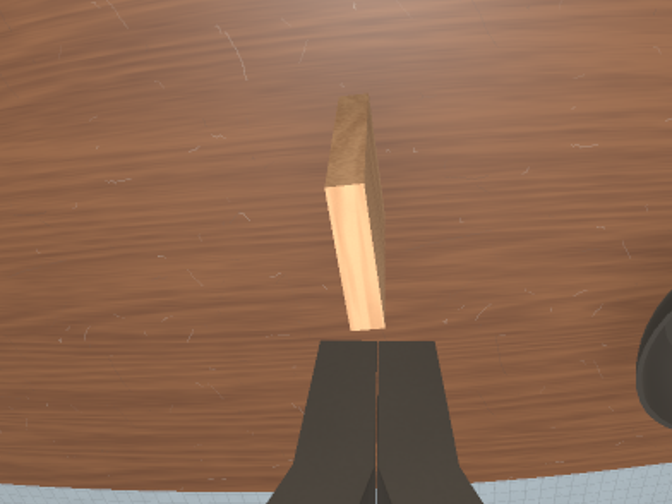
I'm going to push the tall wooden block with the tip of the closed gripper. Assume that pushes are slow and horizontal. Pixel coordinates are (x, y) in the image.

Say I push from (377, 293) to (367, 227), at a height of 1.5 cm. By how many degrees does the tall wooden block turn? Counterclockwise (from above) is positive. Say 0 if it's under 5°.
0
